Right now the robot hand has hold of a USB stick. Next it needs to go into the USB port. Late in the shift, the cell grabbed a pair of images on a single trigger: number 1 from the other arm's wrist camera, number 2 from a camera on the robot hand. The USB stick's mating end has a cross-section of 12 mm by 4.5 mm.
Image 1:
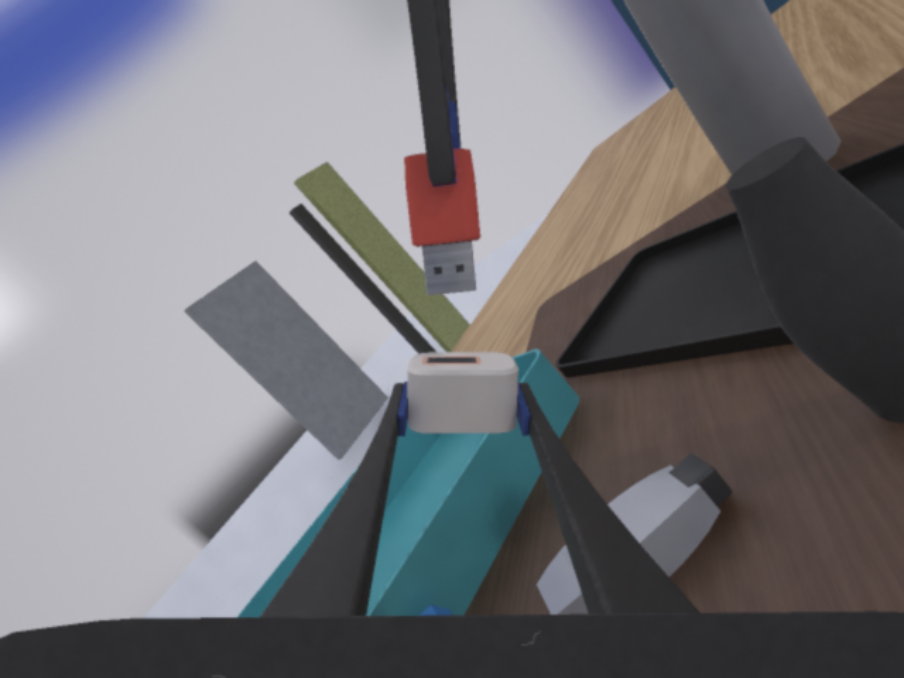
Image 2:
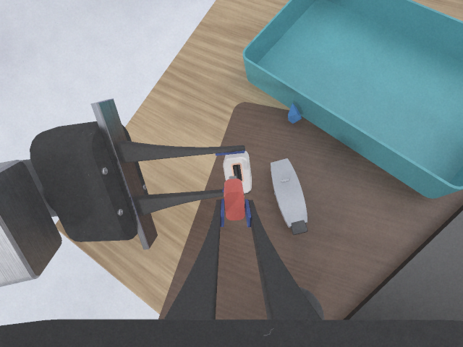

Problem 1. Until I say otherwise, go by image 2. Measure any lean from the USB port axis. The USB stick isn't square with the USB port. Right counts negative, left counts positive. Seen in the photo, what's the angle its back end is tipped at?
-4.1°
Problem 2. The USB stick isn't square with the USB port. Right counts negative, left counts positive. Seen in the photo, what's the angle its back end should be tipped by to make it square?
4.1°
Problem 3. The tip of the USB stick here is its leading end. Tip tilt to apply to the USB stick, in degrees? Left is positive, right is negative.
-4.1°
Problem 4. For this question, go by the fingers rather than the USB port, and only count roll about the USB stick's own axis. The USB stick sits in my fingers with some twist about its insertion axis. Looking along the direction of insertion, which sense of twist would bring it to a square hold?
Clockwise
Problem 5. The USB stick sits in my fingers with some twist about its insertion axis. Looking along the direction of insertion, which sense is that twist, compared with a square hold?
Counterclockwise
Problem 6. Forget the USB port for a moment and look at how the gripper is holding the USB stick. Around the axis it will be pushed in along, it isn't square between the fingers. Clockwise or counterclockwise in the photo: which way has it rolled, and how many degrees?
counterclockwise, 5.3 degrees
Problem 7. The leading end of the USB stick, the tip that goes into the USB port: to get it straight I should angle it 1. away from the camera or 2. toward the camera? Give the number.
2
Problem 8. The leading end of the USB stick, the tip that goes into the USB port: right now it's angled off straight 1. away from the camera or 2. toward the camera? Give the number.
1
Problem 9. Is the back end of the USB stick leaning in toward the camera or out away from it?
toward
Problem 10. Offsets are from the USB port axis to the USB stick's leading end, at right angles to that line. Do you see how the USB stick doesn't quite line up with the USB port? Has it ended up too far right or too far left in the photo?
It's ended up too far left.
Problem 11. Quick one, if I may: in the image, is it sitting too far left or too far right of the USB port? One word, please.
left
